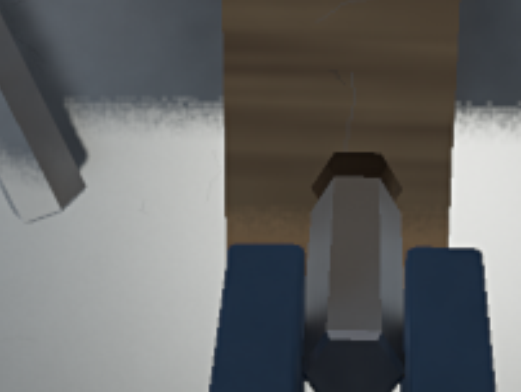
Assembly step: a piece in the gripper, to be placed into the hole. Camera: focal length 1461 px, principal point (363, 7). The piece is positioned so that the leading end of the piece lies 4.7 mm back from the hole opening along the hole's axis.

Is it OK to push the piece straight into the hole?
Yes. It's lined up and straight, so slide it straight in.
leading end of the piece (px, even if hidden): (356, 209)
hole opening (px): (357, 188)
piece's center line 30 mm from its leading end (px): (353, 372)
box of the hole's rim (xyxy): [313, 152, 400, 224]
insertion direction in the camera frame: [0.00, -0.34, 0.94]
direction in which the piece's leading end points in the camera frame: [0.00, -0.34, 0.94]
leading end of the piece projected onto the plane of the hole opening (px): (356, 189)
